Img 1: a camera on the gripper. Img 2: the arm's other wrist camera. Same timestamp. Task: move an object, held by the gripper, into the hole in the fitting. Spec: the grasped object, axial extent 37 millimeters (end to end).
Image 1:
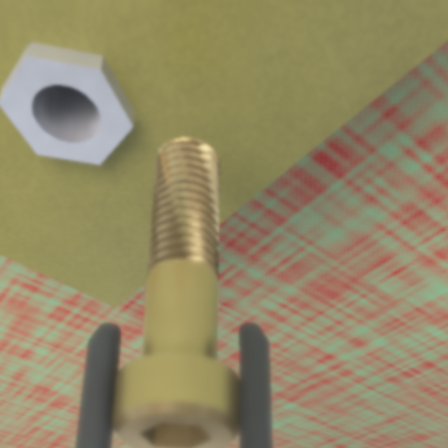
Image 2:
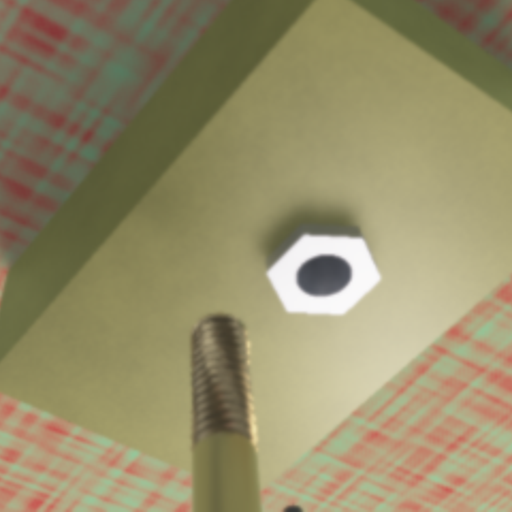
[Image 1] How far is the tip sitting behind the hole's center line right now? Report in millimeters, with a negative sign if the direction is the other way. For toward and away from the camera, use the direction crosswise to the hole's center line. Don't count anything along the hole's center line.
-4

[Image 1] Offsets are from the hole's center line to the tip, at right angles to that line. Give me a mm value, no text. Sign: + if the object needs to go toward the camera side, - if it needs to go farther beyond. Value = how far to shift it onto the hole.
-4

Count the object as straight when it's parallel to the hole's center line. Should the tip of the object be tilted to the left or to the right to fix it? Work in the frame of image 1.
The tip should be tilted to the right.

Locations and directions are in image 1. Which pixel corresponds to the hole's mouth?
(66,115)

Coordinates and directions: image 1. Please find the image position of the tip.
(187,161)

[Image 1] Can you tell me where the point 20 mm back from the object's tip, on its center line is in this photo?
(182,295)

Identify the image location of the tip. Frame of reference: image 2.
(219,332)

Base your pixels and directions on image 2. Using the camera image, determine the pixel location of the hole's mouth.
(324,275)

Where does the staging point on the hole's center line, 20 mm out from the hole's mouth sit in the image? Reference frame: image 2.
(352,394)

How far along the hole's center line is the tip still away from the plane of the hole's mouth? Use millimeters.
8 mm

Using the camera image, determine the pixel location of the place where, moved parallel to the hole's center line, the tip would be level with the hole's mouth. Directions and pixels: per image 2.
(215,287)

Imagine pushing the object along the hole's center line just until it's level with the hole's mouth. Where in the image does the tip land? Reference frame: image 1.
(191,116)
